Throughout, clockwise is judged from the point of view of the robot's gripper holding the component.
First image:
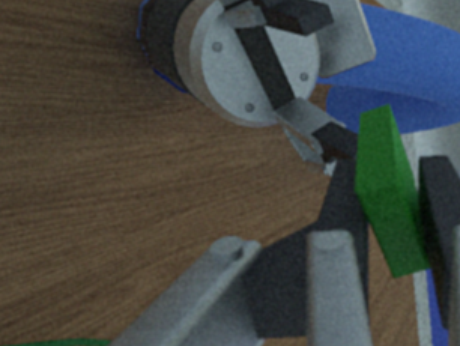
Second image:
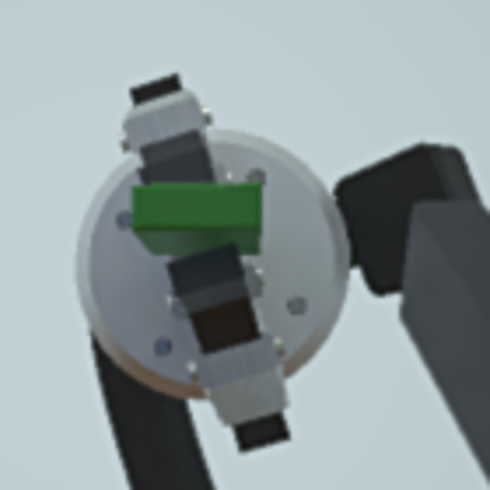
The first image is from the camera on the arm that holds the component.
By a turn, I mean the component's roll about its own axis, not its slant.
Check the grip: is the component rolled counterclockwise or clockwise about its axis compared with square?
counterclockwise
